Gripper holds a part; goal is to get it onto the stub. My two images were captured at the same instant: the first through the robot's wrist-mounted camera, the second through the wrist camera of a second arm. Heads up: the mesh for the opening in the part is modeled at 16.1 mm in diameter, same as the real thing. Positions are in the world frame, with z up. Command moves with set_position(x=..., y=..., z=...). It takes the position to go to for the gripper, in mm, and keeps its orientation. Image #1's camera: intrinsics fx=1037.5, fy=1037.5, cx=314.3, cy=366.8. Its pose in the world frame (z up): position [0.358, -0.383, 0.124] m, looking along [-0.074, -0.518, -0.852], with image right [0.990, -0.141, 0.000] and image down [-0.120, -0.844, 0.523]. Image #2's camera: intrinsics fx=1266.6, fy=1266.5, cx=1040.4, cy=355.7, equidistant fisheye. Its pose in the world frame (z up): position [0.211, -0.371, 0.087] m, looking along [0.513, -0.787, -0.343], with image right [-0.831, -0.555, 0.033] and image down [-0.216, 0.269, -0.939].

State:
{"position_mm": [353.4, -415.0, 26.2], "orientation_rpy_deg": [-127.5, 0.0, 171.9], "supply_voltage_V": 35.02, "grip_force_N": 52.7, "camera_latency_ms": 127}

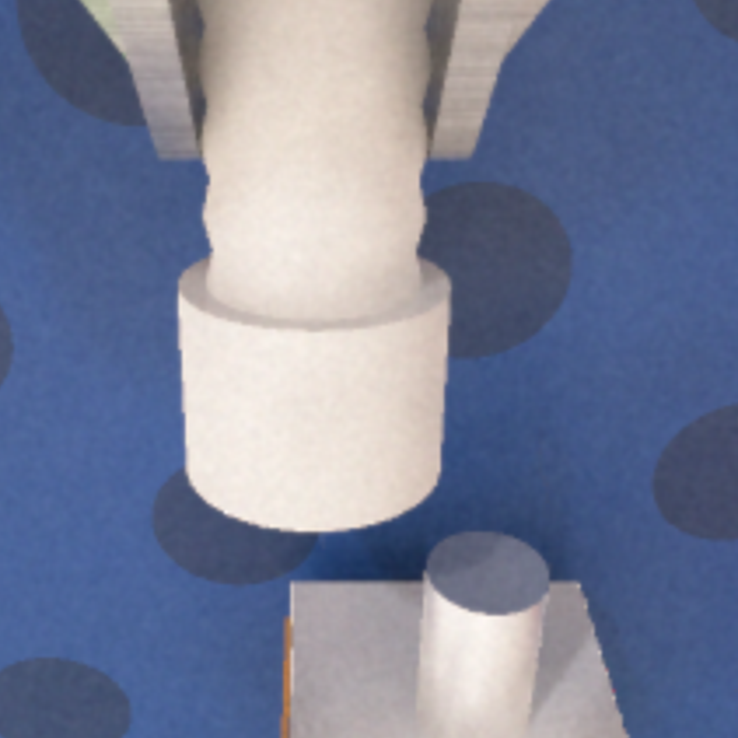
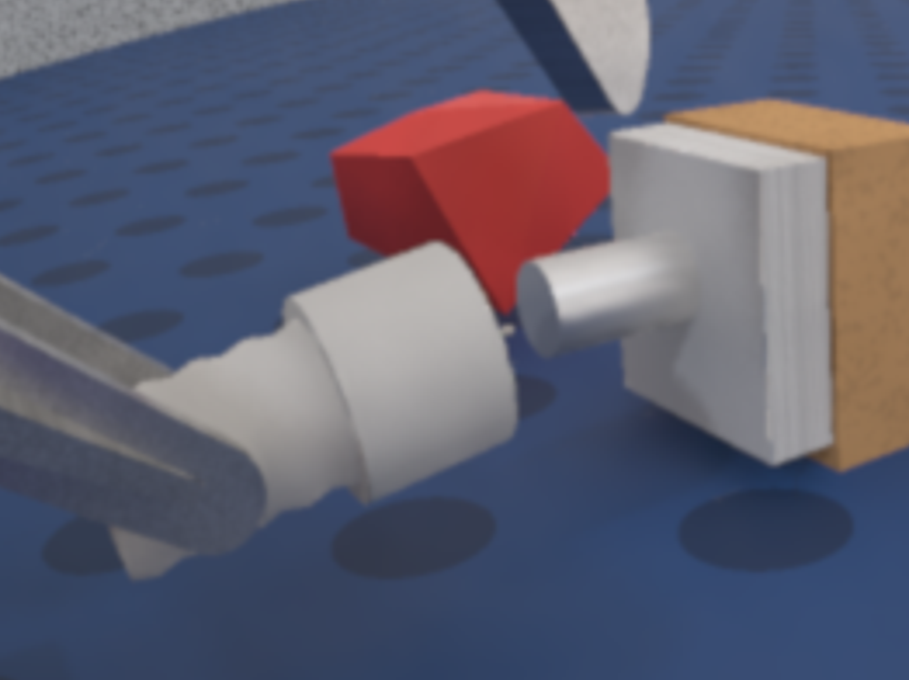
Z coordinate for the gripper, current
26.2
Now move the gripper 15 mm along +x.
set_position(x=368.4, y=-415.0, z=26.2)
